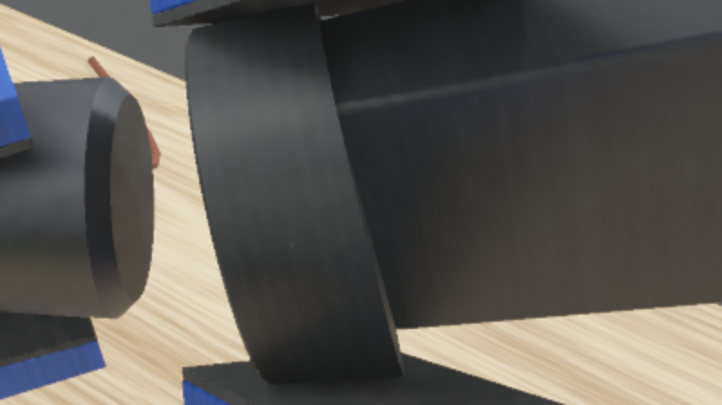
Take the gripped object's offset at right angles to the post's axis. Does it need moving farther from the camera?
Yes.
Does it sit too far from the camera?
No.
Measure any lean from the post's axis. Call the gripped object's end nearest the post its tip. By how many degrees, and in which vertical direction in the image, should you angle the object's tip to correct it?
10° up
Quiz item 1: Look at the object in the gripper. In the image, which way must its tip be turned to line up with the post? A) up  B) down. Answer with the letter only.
A
